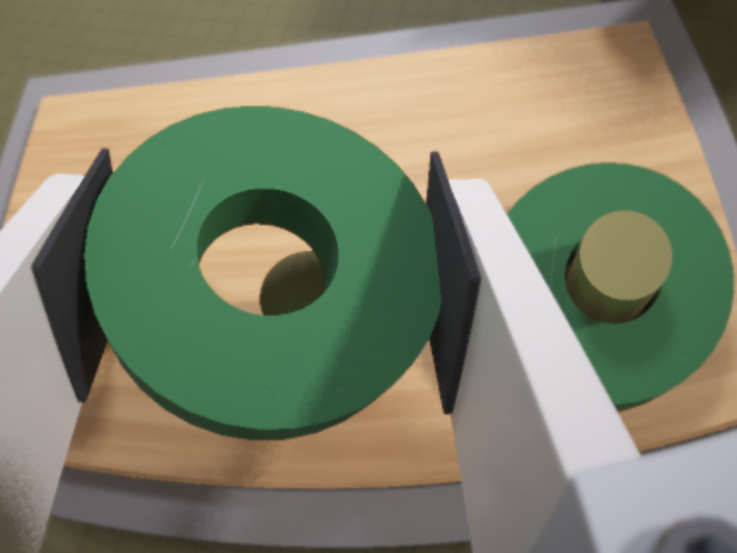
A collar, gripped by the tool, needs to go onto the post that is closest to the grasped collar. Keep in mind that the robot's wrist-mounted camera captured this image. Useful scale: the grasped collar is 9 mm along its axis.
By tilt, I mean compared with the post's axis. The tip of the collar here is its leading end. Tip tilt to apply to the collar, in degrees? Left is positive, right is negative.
-20°

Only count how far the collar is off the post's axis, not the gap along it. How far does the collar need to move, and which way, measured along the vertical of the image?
2 mm toward the top

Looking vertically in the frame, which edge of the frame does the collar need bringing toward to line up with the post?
The top edge

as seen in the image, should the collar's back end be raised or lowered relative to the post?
it should be lowered.

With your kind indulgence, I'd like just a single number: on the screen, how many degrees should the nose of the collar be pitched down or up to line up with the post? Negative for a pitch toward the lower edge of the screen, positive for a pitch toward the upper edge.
+2°

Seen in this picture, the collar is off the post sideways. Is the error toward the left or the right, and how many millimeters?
Toward the left, 3 mm

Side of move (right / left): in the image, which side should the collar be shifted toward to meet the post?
Right

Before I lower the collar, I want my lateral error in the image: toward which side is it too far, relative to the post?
The left.
